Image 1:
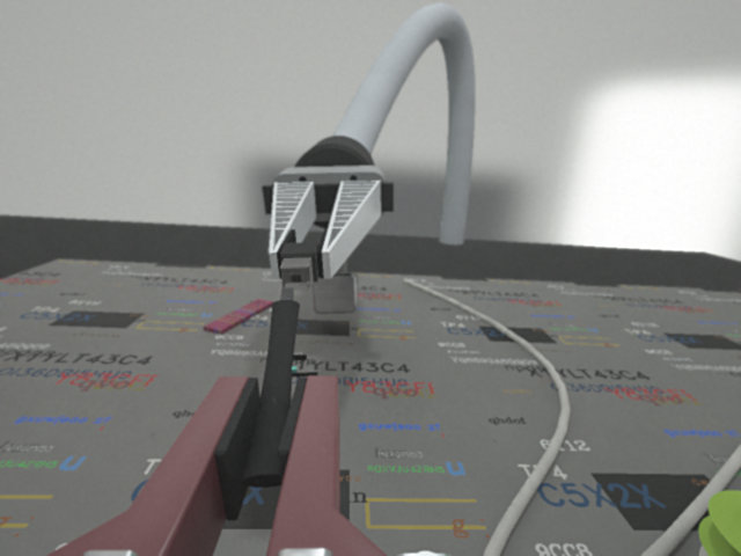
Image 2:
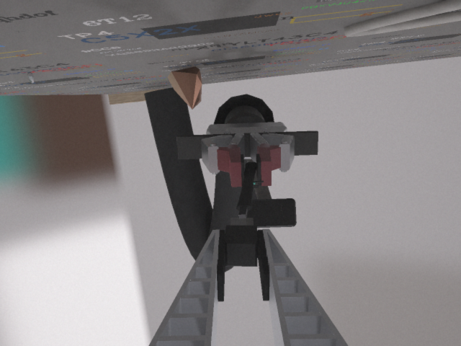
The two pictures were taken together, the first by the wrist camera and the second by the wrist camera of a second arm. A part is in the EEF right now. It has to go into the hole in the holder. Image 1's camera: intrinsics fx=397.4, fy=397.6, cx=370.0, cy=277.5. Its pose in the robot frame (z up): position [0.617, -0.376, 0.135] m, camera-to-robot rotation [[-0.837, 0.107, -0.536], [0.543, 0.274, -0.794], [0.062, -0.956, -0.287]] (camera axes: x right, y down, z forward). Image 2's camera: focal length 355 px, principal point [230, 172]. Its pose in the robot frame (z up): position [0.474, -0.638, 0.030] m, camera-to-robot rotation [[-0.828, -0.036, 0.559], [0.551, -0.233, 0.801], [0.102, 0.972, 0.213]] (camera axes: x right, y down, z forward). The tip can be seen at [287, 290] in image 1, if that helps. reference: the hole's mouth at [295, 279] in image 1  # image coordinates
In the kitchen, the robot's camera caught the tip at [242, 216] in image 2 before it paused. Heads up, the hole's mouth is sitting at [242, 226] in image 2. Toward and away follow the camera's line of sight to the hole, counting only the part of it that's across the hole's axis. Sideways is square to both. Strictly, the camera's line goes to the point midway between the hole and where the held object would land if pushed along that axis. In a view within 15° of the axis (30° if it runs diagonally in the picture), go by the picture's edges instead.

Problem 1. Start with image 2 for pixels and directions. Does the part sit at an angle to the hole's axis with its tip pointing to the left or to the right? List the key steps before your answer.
Tip at [242, 216]
50 mm back along its center line: [249, 174]
If it were straight, that would be at [243, 181]
The difference has a component of 6.0 px to the right
At about 1.54 px/mm, that's 6.0 / 1.54 = 3.9 mm
Its rear end leans asin(3.9 / 50) = 4° that way, so its tip points to the left
Final answer: Left

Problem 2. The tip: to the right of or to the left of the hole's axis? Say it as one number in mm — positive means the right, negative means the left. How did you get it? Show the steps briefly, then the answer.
Tip at [242, 216], hole at [242, 226]
Gap along the axis ≈ 16.9 mm
Pushed straight in, it lands at [242, 232]
Its miss has a component of 0.2 px to the right
Scale that way ≈ 2.11 px/mm
Offset = 0.2 / 2.11 = 0.1 mm
Final answer: 0.1

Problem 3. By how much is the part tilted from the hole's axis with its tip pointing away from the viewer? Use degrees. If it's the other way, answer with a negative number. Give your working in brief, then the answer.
Tip at [242, 216]
50 mm back along its center line: [249, 174]
If it were straight, that would be at [243, 181]
The difference has a component of 6.9 px toward the viewer
At about 1.44 px/mm, that's 6.9 / 1.44 = 4.8 mm
Its rear end leans asin(4.8 / 50) = 6° that way, so its tip points away from the viewer
Final answer: 6

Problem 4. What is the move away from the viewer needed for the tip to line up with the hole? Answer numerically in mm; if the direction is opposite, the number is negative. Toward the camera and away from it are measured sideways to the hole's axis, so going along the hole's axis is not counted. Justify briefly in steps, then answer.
Tip at [242, 216], hole at [242, 226]
Gap along the axis ≈ 16.9 mm
Pushed straight in, it lands at [242, 232]
Its miss has a component of 6.5 px away from the viewer
Scale that way ≈ 1.87 px/mm
Offset = 6.5 / 1.87 = 3.5 mm
Final answer: -3.5
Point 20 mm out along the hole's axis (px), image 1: [287, 304]
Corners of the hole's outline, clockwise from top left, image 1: [289, 275], [300, 275], [301, 282], [290, 283]
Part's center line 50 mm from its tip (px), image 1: [274, 409]
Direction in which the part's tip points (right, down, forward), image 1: [-0.12, -0.49, 0.86]
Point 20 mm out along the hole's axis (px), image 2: [242, 207]
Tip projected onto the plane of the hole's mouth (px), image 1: [294, 270]

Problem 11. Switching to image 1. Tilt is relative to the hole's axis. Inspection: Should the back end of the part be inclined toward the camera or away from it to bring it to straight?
The back end should be inclined 3° toward the camera.
